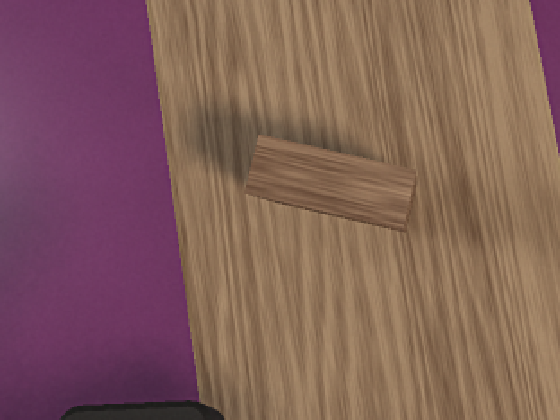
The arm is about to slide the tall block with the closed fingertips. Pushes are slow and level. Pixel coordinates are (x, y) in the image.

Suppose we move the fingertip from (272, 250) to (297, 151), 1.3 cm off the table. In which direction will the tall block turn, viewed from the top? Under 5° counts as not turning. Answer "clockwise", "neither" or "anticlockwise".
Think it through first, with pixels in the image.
In the image, it goes mostly up.
The center of mass is at (340, 188). Projected to the push's height, it's at (345, 192).
The push's line passes left of the center of mass.
Pushing up, left of the center of mass, turns it clockwise.
Answer: clockwise
